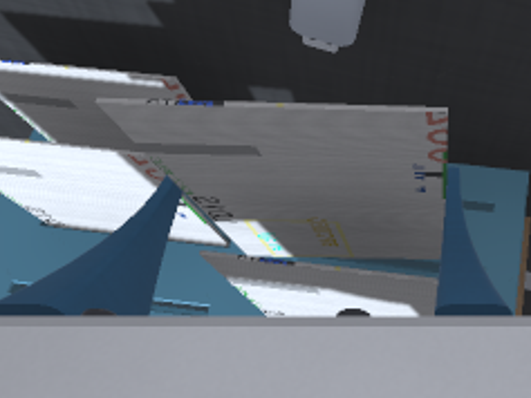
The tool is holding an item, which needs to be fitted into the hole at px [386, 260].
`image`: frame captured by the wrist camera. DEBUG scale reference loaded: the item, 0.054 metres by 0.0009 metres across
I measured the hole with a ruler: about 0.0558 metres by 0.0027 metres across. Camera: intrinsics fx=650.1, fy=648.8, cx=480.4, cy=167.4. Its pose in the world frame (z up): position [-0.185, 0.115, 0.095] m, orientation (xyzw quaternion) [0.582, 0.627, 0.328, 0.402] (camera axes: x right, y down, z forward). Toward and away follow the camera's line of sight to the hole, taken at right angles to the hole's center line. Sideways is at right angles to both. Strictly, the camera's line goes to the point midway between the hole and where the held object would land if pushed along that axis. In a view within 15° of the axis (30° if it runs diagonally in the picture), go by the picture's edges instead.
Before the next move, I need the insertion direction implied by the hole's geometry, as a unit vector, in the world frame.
[1.00, 0.00, 0.00]

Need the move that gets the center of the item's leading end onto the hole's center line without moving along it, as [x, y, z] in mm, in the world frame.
[0.0, 10.2, -1.1]

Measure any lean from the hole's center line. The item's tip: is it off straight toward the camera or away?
Away, by 5°.

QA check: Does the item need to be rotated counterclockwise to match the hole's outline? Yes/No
No

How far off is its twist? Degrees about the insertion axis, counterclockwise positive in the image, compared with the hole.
+7

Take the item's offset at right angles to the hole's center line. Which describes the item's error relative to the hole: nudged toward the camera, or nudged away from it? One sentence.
It's nudged away from the camera.

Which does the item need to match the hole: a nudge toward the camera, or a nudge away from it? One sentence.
It needs a nudge toward the camera.

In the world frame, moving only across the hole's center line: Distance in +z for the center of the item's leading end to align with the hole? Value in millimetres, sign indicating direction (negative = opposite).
-1
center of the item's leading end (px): [347, 256]
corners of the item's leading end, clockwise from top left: [253, 253], [440, 256], [440, 259], [253, 256]
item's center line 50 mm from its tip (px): [315, 189]
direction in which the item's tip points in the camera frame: [-0.05, 0.40, 0.91]
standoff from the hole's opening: 3 mm
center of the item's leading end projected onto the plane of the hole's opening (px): [349, 260]
